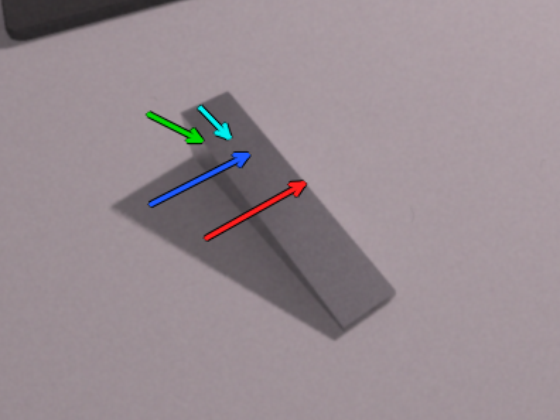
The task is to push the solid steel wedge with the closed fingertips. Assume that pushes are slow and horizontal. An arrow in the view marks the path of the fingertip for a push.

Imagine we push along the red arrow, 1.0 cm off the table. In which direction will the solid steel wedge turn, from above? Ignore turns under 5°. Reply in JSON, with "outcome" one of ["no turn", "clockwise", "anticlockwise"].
{"outcome": "anticlockwise"}

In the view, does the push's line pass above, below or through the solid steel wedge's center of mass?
Below it

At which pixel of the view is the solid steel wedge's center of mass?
(259, 181)

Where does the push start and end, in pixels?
From (206, 237) to (303, 183)
